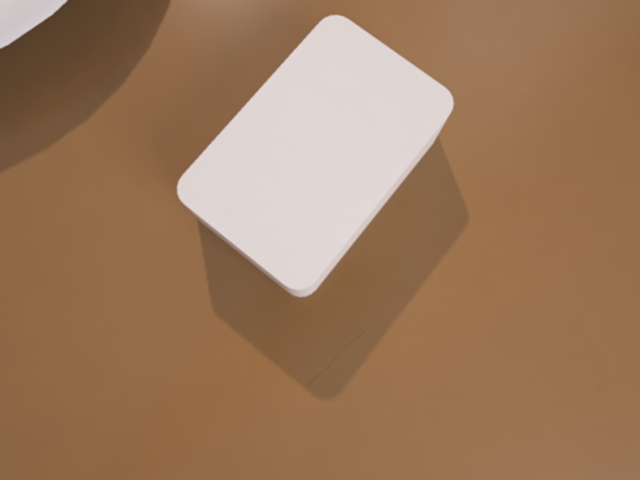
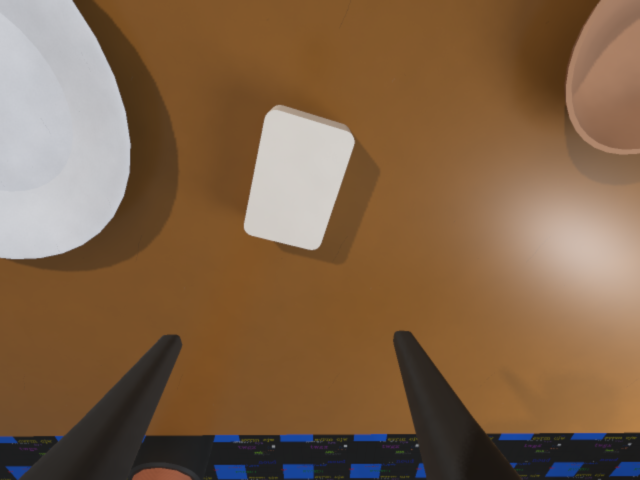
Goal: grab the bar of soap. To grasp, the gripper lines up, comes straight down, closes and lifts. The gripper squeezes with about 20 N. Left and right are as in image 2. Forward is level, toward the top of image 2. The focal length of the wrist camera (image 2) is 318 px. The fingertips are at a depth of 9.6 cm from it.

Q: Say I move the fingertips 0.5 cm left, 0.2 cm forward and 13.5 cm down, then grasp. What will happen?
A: It's held firmly, and lifts cleanly.
